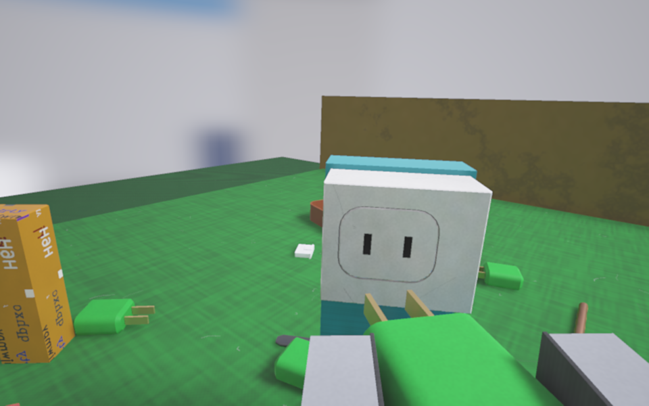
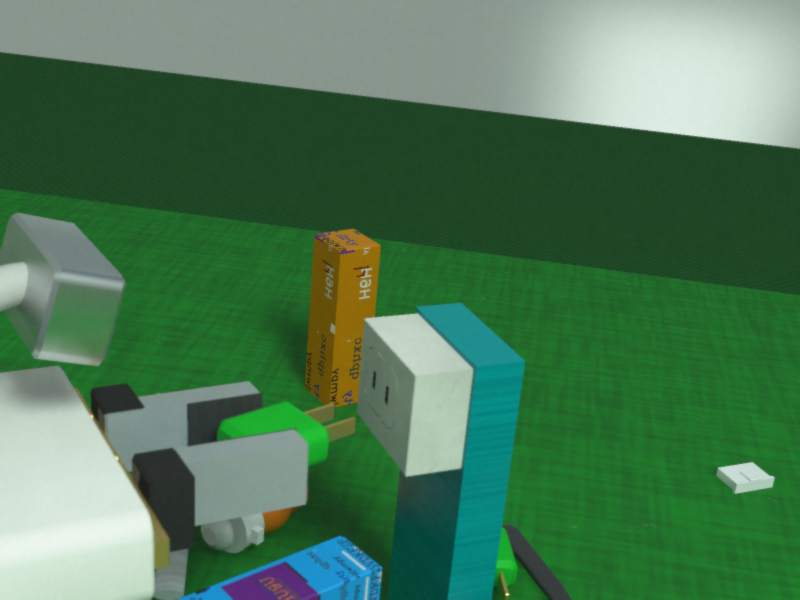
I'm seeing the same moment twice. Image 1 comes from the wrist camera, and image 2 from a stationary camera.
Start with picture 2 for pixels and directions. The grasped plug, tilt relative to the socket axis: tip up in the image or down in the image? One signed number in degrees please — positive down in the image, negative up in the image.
-9
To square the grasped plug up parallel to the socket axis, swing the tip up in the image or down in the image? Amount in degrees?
Down, 9 degrees
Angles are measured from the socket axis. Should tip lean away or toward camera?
toward
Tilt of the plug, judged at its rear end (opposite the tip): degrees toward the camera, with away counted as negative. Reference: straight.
17°
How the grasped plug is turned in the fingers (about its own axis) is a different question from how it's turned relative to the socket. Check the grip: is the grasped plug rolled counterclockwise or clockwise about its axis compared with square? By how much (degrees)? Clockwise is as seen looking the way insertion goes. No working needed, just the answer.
Clockwise, 5 degrees
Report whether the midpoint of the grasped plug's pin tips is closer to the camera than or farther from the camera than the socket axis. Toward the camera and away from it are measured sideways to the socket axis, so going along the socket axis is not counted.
Farther
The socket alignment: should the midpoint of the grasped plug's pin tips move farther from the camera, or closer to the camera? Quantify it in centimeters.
Closer, 0.55 cm
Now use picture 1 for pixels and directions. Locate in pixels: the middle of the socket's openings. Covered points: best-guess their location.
(387, 245)
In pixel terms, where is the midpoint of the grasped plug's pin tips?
(387, 300)
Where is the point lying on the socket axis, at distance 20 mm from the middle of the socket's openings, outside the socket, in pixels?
(391, 275)
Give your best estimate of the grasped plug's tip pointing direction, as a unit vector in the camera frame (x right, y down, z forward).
[-0.21, -0.28, 0.94]
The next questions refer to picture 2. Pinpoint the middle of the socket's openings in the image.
(380, 387)
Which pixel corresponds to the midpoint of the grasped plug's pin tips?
(343, 417)
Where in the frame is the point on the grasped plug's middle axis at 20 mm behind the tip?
(301, 431)
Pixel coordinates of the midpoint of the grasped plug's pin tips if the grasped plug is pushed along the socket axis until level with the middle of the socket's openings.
(378, 413)
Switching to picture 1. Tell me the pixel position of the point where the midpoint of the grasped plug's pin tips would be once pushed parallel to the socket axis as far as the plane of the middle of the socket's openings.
(384, 277)
